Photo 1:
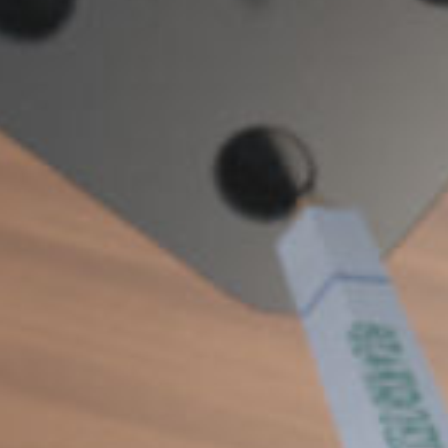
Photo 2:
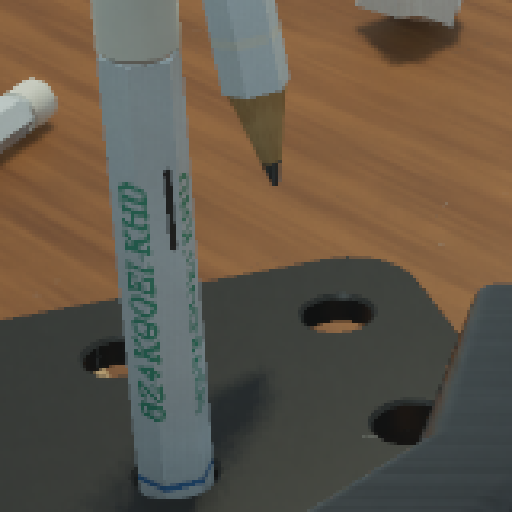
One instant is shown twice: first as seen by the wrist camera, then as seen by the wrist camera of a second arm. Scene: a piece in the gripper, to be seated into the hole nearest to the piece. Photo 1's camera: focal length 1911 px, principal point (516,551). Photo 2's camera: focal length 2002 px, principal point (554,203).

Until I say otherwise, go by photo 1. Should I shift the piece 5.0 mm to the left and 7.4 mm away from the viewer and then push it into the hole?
No. Swing the piece's back end 9° to the left, pivoting on its leading end. Then make that move, and push it straight in.
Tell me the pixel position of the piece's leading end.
(306,195)
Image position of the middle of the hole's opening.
(264,174)
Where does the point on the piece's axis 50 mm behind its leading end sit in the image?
(384,397)
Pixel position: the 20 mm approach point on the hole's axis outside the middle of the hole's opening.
(258,238)
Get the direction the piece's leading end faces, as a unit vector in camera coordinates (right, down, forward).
[-0.23, -0.51, 0.83]
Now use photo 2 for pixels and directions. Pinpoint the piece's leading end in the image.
(275,184)
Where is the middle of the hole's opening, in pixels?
(337,312)
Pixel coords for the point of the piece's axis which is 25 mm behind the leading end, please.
(244,30)
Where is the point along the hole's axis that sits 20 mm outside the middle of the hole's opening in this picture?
(332,200)
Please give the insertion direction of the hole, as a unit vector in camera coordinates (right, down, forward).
[-0.01, 0.90, 0.44]
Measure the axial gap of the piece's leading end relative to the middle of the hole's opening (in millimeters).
24.4 mm
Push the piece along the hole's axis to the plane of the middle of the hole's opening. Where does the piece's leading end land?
(283,323)
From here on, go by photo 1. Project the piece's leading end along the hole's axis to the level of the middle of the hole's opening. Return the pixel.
(309,120)
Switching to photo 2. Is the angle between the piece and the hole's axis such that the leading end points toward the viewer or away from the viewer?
toward
